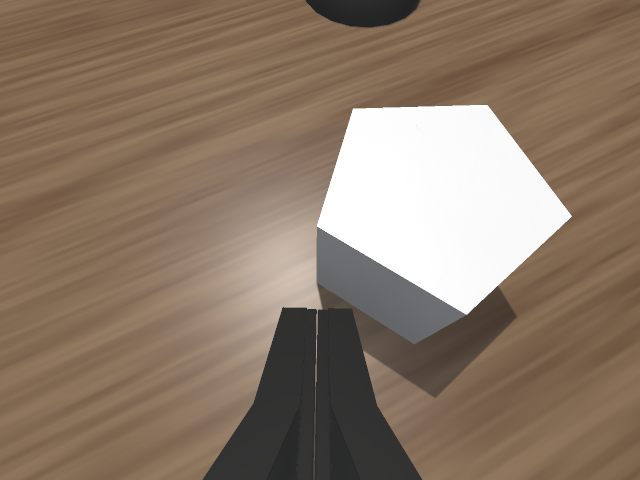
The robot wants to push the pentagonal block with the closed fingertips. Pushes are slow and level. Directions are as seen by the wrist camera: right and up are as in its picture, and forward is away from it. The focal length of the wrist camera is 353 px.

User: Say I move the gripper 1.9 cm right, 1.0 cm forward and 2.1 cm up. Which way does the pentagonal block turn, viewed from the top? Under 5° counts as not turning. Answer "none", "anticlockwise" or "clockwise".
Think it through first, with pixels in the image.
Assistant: The push goes from (316, 346) to (390, 250).
In the image, it goes mostly up.
The center of mass is at (415, 225). Projected to the push's height, it's at (425, 208).
The push's line passes through the center of mass.
Pushing up, through the center of mass, slides it with almost no turn.
Answer: none

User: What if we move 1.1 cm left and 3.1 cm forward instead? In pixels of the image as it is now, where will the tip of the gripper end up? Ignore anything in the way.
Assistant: (283, 316)

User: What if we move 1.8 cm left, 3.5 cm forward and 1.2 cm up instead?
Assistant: (261, 276)
